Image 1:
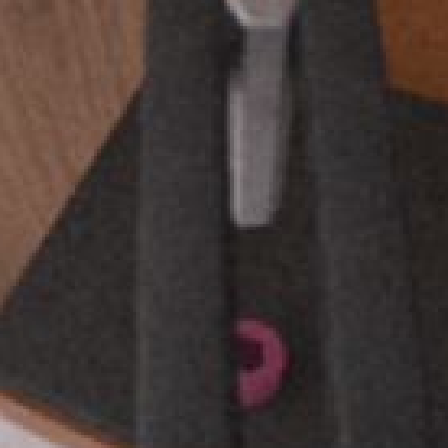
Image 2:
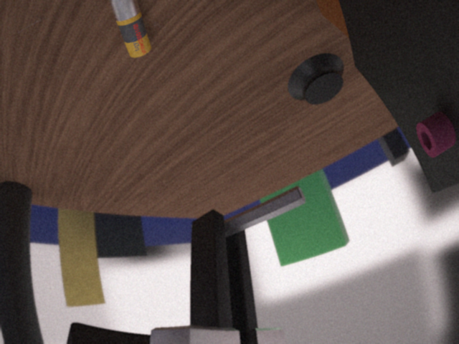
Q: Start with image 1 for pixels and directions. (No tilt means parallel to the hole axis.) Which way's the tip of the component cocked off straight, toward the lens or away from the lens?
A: Away
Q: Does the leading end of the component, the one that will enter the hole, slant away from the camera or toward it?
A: away
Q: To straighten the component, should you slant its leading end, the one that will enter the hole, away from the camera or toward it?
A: toward
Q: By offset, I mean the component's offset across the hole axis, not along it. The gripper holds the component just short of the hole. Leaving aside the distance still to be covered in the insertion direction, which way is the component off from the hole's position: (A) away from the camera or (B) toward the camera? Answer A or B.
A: A
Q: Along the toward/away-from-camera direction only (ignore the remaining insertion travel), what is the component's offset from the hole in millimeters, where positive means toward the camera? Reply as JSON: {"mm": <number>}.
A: {"mm": -3.0}
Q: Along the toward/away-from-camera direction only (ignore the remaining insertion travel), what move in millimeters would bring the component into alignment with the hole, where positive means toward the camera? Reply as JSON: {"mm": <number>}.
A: {"mm": 3.0}
